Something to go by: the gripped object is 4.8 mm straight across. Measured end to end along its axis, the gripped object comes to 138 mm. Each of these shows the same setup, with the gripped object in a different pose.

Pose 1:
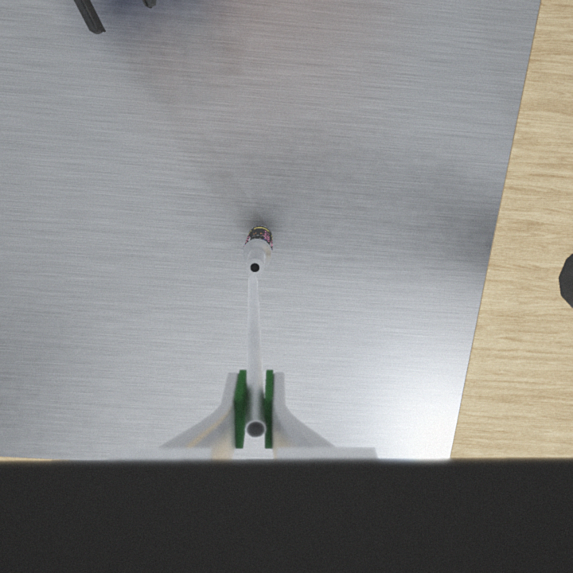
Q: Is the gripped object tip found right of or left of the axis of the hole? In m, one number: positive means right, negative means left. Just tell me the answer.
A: -0.0001
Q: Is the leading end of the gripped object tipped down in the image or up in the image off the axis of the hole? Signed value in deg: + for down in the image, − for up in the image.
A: 0
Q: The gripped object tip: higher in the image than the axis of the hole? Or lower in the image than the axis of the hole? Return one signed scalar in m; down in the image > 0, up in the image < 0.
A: 0.0011
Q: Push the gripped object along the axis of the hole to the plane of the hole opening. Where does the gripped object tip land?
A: x=254, y=269

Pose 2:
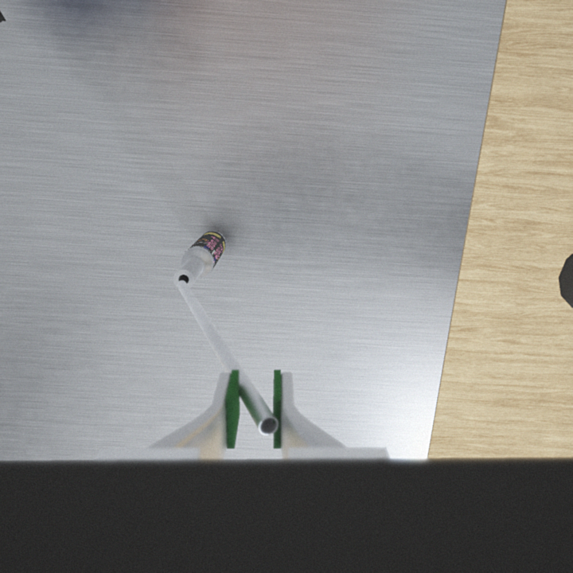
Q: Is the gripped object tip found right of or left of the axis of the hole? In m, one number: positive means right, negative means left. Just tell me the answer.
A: 0.0004
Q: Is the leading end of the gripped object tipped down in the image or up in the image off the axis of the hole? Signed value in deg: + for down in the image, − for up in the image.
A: 0
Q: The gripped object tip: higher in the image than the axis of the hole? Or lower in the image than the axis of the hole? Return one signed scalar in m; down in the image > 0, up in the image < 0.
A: 0.0011
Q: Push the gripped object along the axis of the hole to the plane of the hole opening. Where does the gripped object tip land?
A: x=184, y=281

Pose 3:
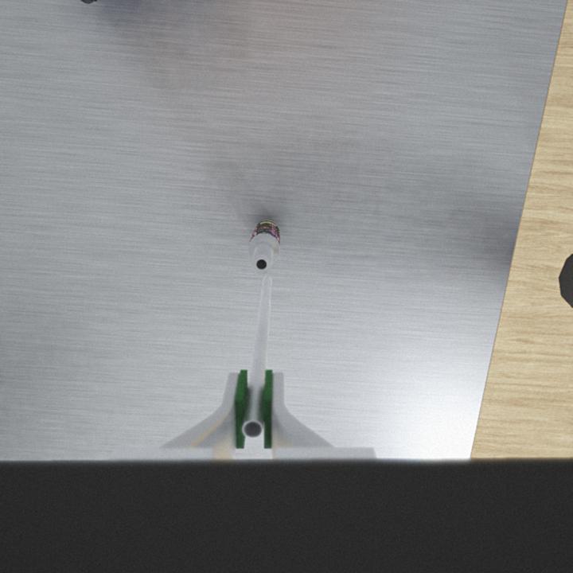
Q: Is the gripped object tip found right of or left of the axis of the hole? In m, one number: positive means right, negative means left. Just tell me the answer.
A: 0.0029
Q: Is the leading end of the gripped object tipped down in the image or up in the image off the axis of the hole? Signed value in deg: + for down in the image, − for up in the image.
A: 0
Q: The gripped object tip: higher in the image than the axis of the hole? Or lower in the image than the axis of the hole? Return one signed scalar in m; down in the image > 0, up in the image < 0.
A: 0.0081
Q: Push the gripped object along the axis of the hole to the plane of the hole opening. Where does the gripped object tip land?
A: x=267, y=279

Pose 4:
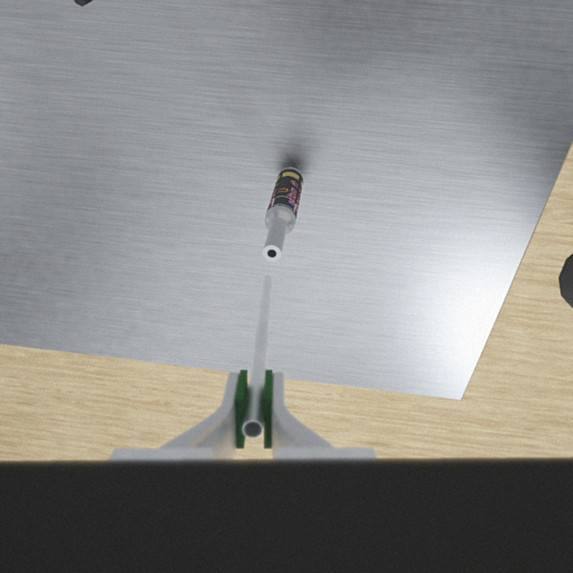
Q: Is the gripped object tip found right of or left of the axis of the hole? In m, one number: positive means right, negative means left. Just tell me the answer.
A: 0.0010
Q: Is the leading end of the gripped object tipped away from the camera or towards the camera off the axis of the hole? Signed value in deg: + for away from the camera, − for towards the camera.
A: 21
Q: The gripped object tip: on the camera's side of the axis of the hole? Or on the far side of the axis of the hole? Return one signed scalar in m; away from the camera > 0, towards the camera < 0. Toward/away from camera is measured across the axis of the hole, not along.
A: 0.0014
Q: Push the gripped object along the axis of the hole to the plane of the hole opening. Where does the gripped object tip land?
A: x=273, y=256

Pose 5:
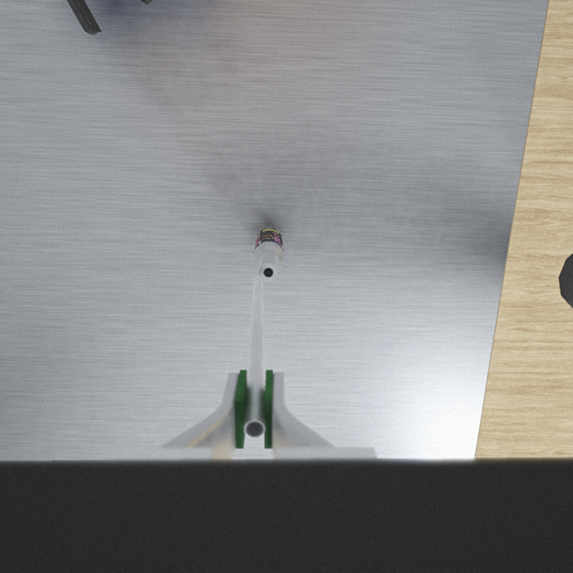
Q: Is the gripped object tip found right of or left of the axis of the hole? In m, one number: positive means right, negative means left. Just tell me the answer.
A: -0.0053
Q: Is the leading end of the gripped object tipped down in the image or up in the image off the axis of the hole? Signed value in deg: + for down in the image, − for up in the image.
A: 0
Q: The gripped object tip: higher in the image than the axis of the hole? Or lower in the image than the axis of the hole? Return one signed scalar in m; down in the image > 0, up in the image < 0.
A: 0.0014
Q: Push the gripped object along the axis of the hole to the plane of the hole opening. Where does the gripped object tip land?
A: x=258, y=275

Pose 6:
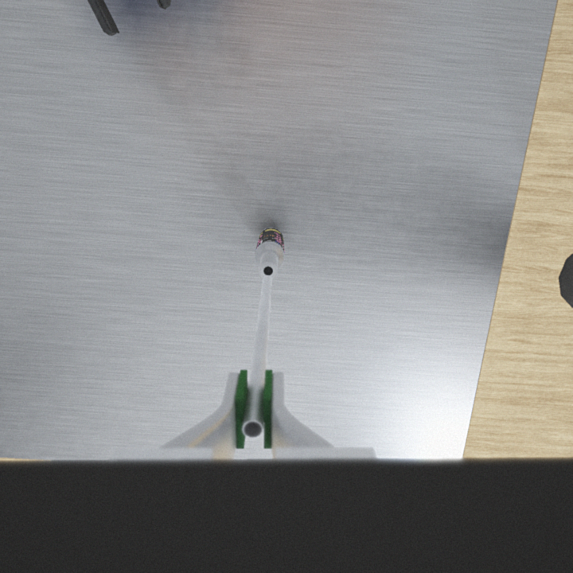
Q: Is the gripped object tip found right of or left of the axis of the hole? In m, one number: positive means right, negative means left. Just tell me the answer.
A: 0.0000
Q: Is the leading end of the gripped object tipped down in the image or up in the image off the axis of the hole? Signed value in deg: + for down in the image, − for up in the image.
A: 0
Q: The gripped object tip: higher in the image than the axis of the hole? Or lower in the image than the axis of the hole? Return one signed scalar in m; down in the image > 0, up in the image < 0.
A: 0.0000
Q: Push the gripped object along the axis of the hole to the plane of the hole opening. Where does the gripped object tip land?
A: x=268, y=271

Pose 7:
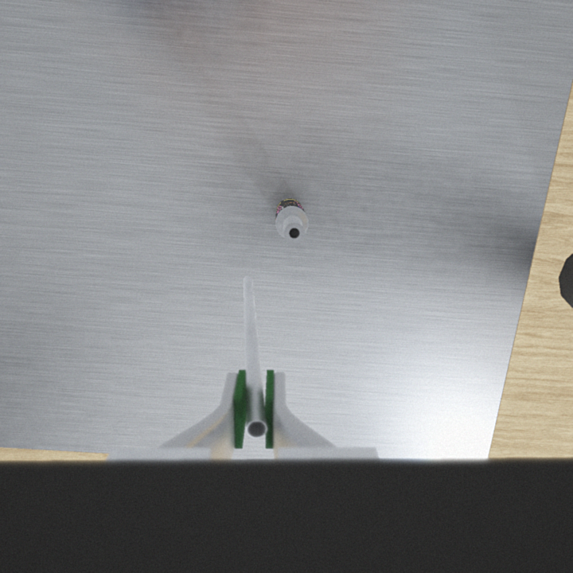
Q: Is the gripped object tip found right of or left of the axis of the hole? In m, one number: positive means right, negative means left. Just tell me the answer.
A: -0.0243
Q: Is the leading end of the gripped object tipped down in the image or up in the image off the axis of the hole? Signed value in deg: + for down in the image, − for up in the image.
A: 0
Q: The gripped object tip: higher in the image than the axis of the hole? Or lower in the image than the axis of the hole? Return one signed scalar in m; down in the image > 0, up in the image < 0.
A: 0.0246
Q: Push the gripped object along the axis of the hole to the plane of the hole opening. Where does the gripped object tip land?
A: x=247, y=279

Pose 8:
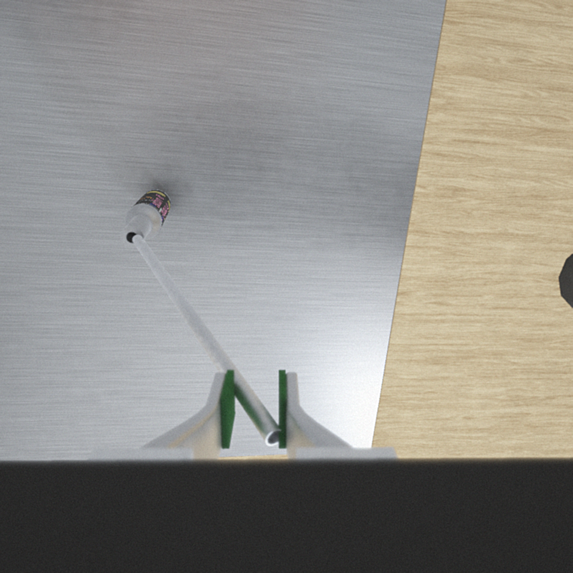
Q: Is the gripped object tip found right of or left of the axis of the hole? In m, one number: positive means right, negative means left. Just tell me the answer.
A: 0.0030
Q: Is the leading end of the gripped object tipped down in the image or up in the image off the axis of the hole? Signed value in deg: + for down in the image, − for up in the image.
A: -9
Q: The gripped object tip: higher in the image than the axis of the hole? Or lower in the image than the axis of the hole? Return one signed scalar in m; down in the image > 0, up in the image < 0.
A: 0.0003
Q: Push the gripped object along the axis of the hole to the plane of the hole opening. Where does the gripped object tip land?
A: x=138, y=238
